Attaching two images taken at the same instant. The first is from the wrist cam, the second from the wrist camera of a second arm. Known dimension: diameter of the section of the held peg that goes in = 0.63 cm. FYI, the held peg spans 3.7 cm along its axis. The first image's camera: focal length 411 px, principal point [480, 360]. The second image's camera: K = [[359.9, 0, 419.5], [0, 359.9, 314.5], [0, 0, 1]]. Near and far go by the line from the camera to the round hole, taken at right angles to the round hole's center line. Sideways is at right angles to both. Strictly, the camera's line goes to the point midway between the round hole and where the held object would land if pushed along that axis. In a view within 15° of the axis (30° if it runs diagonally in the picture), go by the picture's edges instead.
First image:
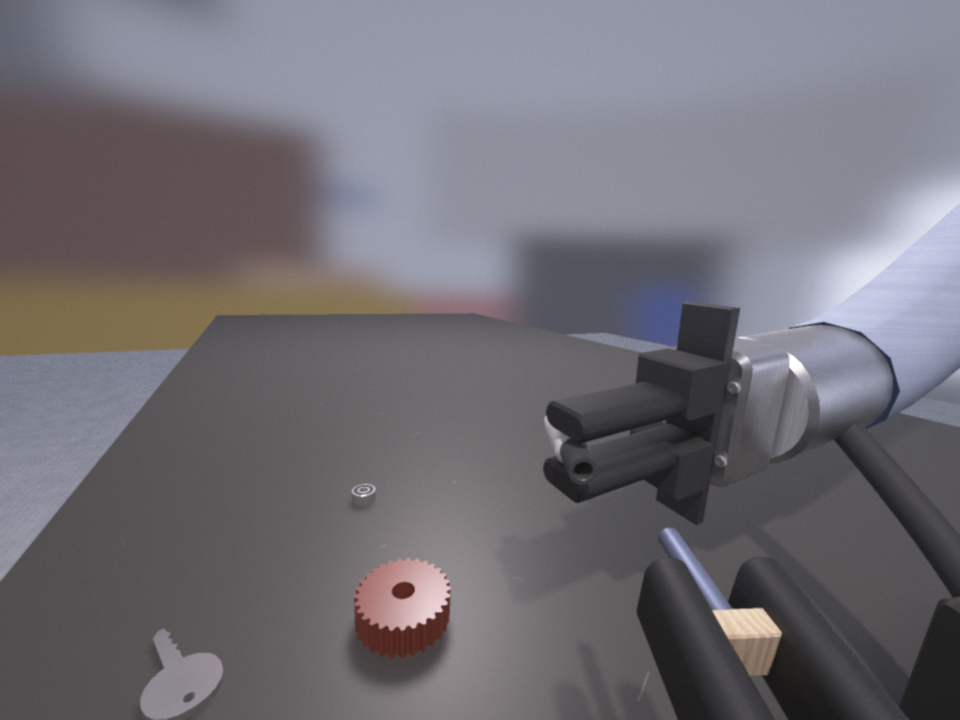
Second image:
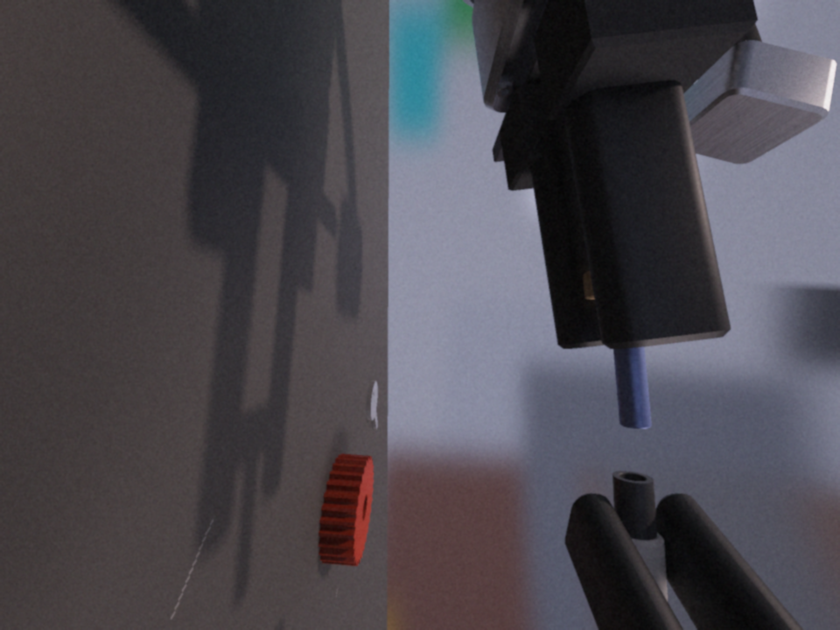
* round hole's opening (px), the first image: [583, 471]
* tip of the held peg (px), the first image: [667, 535]
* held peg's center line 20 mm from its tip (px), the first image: [705, 592]
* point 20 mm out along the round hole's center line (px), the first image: [601, 507]
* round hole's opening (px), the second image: [632, 476]
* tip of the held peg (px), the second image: [635, 425]
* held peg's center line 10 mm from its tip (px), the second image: [631, 381]
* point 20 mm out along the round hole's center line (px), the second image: [628, 404]
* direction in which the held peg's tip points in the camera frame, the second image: [0.05, 1.00, -0.06]
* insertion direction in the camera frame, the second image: [0.00, 1.00, -0.10]
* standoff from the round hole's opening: 18.5 mm
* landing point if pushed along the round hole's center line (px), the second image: [640, 510]
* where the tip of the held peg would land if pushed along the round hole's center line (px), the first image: [643, 499]
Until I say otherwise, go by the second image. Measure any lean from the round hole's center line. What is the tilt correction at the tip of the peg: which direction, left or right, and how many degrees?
Left, 2°
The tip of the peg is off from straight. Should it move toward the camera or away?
toward
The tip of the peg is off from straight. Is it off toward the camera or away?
away
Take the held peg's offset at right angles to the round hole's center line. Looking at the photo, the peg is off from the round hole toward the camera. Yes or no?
Yes
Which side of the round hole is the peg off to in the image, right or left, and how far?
Right, 1.2 mm
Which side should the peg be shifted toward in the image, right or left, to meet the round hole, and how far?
Left, 1.2 mm
